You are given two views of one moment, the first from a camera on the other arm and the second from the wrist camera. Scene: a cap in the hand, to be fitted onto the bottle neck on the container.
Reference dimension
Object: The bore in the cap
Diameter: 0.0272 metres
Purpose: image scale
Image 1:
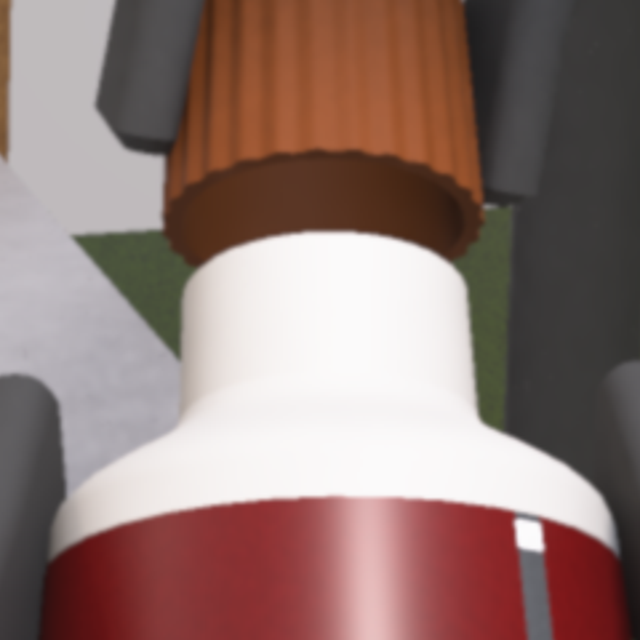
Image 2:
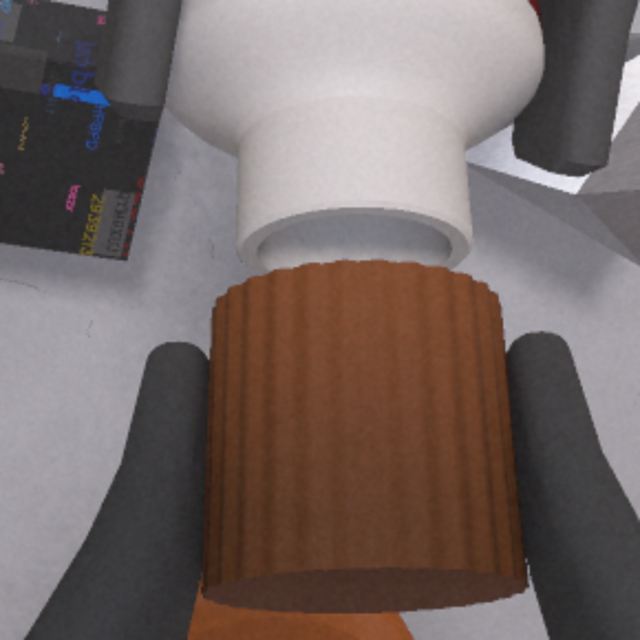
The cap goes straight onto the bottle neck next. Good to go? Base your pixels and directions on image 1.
Yes. It's lined up and straight, so push it straight on.
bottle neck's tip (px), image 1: (324, 294)
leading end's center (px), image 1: (322, 228)
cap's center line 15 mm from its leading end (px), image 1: (319, 94)
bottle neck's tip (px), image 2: (354, 253)
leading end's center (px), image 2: (356, 312)
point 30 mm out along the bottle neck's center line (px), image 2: (363, 549)
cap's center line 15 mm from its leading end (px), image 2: (360, 459)
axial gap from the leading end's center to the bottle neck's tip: 6.6 mm
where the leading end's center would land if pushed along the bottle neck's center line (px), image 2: (354, 253)
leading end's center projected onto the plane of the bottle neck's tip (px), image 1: (324, 294)
